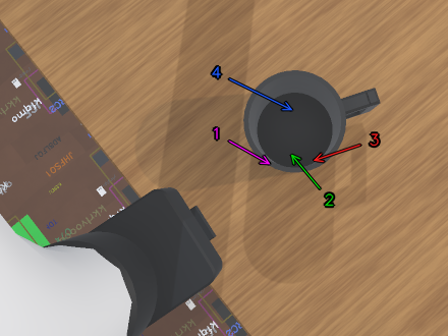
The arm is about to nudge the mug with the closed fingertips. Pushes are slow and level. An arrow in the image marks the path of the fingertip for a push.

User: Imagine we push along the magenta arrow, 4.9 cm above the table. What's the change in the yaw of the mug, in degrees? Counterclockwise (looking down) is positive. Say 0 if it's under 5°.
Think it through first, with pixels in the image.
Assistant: The push goes from (229, 141) to (269, 163).
In the image, it goes mostly right.
The center of mass is at (302, 124).
The push's line passes below the center of mass.
Pushing right, below the center of mass, turns it counterclockwise.
Answer: 31
